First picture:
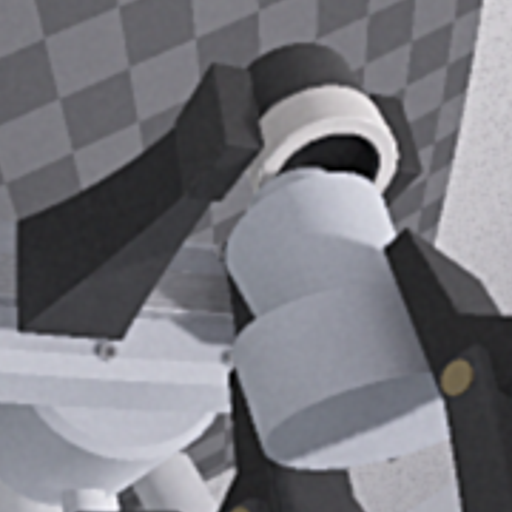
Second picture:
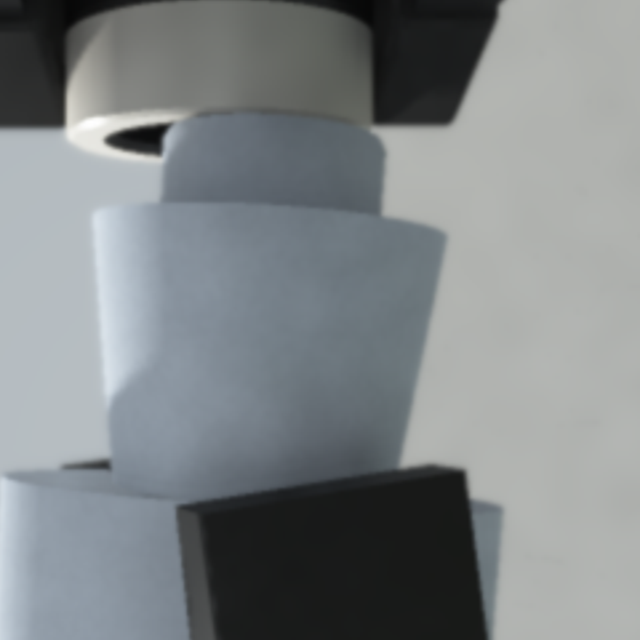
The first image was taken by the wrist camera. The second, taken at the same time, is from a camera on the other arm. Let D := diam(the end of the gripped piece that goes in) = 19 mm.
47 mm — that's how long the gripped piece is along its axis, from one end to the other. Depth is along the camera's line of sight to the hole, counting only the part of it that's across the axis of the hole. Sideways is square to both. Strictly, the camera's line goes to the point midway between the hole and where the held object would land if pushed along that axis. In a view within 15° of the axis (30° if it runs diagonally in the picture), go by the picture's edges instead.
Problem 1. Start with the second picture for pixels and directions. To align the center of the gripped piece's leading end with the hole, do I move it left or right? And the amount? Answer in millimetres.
left, 4.9 mm
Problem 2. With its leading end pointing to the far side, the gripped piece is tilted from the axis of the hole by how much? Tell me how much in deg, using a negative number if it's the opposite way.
+0.9
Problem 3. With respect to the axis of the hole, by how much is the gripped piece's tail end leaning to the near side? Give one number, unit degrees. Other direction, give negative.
+0.9
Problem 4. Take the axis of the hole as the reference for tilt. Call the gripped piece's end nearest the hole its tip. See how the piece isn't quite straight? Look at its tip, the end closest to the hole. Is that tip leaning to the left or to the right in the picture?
Right
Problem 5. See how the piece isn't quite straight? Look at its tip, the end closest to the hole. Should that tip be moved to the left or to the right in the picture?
Left
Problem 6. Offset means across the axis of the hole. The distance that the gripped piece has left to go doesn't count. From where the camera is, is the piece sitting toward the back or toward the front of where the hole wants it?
front
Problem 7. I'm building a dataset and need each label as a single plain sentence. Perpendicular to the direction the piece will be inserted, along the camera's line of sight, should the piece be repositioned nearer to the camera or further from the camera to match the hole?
It should be repositioned further from the camera.
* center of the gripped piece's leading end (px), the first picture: [291, 204]
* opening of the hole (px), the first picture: [328, 176]
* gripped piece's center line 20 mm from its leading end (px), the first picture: [330, 288]
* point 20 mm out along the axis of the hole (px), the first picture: [364, 257]
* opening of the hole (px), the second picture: [219, 141]
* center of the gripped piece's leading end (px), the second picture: [275, 136]
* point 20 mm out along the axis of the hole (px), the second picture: [220, 362]
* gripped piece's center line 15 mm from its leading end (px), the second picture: [263, 313]
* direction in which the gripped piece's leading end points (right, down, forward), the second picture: [0.06, -0.99, -0.08]
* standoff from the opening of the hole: 0.8 mm
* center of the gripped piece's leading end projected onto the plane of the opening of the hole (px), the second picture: [275, 127]
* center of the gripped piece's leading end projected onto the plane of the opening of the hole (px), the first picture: [290, 201]
